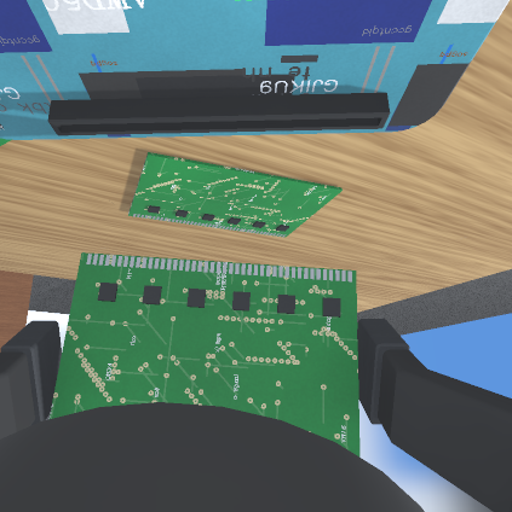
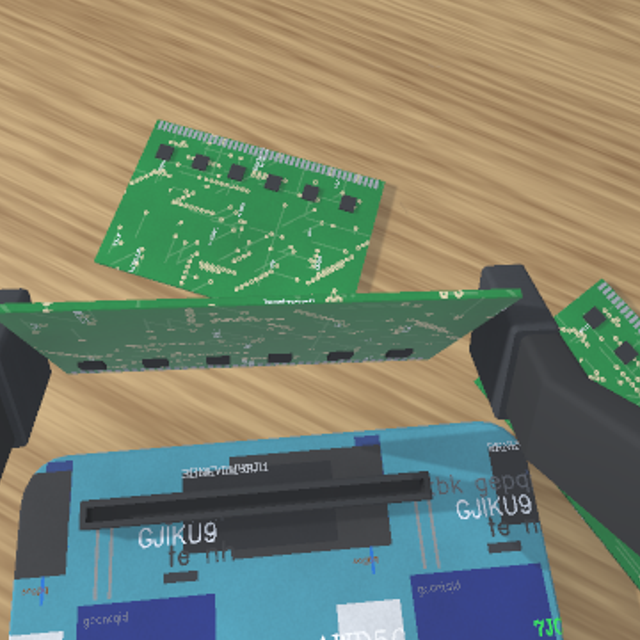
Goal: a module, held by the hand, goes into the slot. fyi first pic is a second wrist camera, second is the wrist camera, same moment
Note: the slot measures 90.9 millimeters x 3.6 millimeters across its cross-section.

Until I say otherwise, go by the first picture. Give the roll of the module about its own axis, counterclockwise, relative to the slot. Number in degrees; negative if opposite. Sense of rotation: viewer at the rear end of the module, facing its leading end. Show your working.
Across its leading end, its midline runs from (88, 253) to (348, 270)
Matched to the slot, that would run from (89, 254) to (349, 269)
So it's rolled about 1° clockwise
Answer: -1
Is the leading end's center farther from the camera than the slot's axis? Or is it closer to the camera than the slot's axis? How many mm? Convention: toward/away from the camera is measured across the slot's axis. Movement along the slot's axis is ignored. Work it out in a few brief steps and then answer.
Leading end at (217, 261), slot at (218, 125)
Gap along the axis ≈ 30.1 mm
Pushed straight in, it lands at (218, 180)
Its miss has a component of 54.2 px farther from the camera
Scale that way ≈ 1.77 px/mm
Offset = 54.2 / 1.77 = 30.6 mm
Answer: farther, 30.6 mm
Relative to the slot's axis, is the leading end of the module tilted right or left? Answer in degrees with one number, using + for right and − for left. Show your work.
Leading end at (217, 261)
30 mm back along its center line: (209, 355)
If it were straight, that would be at (217, 355)
The difference has a component of 7.6 px left
At about 3.31 px/mm, that's 7.6 / 3.31 = 2.3 mm
Its rear end leans asin(2.3 / 30) = 4° that way, so its leading end points right
Answer: 4
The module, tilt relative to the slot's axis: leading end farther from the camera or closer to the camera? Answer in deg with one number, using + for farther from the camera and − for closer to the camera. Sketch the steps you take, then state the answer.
If it were straight, the module would be seen about 71° from end-on
It's seen about 71° from end-on
Its rear end leans 71 - 71 = 0°
Answer: 0
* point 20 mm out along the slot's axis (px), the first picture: (217, 188)
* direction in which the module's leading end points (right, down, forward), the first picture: [0.07, -0.94, 0.33]
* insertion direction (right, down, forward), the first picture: [0.00, -0.94, 0.33]
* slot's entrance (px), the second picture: (257, 500)
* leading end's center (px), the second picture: (253, 363)
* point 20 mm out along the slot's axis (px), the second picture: (254, 501)
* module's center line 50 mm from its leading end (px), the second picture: (264, 313)
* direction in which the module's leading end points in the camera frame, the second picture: [-0.09, 0.43, 0.90]
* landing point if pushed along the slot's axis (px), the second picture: (257, 382)
